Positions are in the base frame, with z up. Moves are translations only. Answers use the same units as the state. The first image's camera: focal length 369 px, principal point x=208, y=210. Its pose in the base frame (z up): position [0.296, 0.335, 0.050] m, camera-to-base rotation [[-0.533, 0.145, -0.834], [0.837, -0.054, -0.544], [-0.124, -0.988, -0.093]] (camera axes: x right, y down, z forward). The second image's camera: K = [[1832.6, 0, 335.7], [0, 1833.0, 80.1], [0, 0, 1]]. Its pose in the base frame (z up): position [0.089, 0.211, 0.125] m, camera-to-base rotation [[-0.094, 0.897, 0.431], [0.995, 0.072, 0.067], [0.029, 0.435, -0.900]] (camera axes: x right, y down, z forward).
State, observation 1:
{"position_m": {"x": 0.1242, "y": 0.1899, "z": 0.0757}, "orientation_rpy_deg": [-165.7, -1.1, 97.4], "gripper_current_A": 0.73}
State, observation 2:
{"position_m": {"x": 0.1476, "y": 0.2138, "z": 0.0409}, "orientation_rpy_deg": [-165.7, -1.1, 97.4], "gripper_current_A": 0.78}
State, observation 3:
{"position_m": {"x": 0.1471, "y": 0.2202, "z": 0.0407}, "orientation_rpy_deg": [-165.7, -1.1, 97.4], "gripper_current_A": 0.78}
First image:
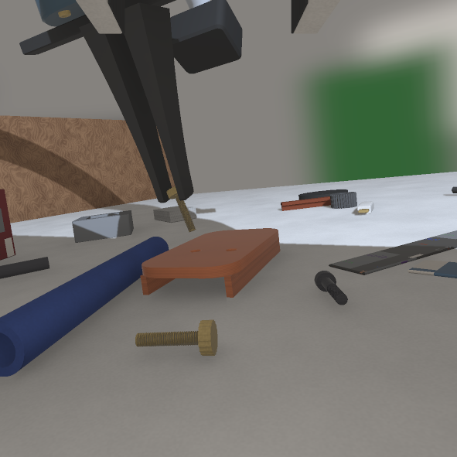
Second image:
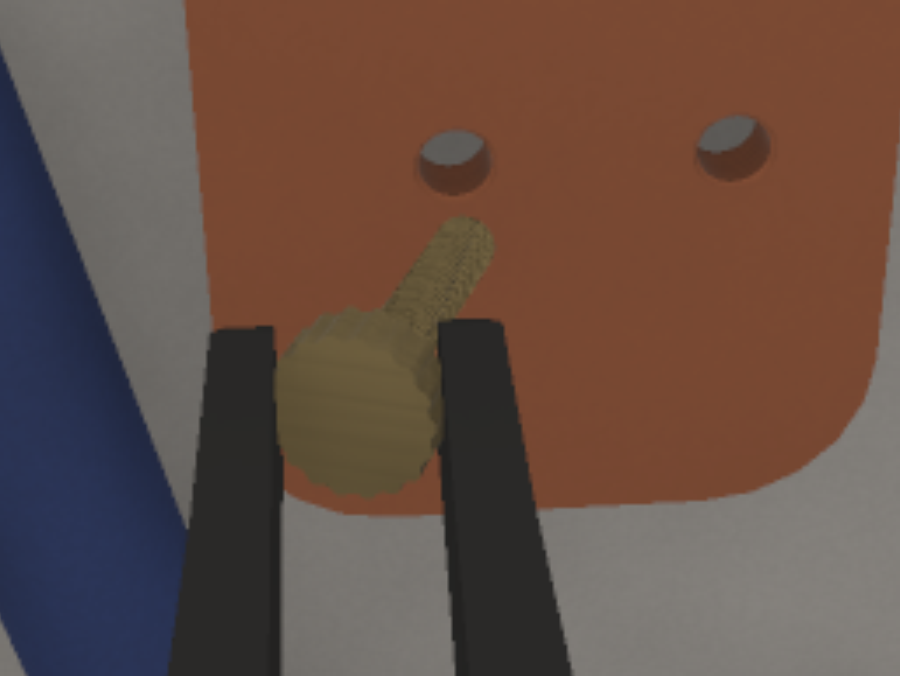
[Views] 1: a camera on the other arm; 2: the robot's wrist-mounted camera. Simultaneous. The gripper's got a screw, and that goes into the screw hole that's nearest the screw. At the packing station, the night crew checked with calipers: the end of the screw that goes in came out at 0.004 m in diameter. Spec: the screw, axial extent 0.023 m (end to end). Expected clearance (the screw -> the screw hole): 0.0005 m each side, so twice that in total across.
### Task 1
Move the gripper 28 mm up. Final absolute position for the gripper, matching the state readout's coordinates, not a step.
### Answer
{"x": 0.1471, "y": 0.2202, "z": 0.0687}
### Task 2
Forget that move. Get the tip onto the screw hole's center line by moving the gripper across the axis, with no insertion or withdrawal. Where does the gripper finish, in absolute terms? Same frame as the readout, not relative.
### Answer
{"x": 0.1471, "y": 0.2204, "z": 0.0407}
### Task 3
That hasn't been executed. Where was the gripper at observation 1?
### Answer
{"x": 0.1242, "y": 0.1899, "z": 0.0757}
